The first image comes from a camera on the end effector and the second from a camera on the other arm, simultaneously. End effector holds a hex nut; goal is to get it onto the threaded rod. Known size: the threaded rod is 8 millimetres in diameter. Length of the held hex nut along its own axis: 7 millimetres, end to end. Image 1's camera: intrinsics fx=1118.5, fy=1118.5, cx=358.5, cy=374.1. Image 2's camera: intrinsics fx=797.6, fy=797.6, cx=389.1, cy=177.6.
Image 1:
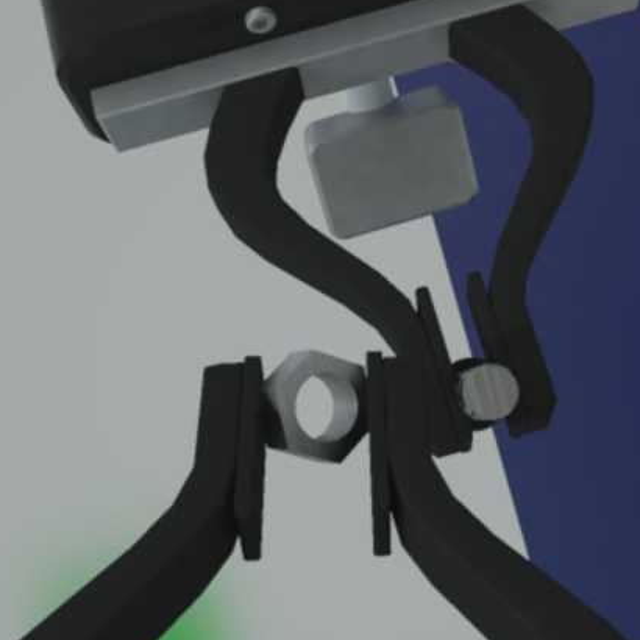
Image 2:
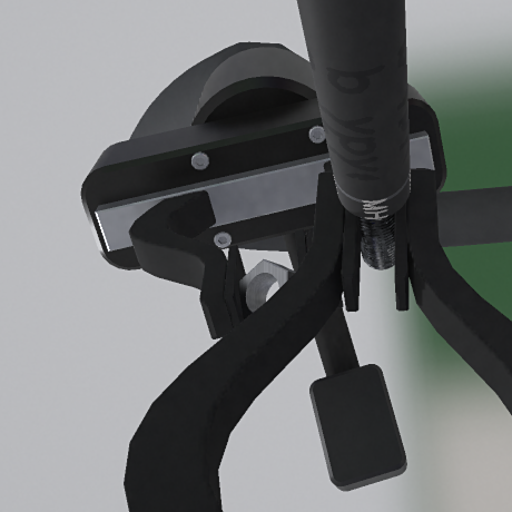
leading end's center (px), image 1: [303, 407]
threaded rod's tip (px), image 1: [491, 391]
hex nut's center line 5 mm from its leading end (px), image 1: [320, 407]
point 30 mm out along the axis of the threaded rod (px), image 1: [520, 387]
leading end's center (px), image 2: [262, 293]
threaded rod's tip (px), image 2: [381, 252]
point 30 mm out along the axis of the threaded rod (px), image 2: [387, 302]
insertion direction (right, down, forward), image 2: [-0.04, -0.47, -0.88]
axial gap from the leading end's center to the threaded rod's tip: 9.2 mm
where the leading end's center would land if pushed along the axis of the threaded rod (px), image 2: [253, 277]
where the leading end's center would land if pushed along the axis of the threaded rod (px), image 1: [307, 407]

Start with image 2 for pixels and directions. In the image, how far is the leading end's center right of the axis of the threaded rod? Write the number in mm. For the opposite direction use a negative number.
-25.3

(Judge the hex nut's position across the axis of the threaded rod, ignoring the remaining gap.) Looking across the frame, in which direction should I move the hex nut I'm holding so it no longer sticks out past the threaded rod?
To the right.

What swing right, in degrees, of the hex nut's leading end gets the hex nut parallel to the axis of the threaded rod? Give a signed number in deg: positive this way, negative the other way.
28

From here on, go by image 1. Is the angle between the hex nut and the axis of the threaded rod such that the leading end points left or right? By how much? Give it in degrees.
28° left
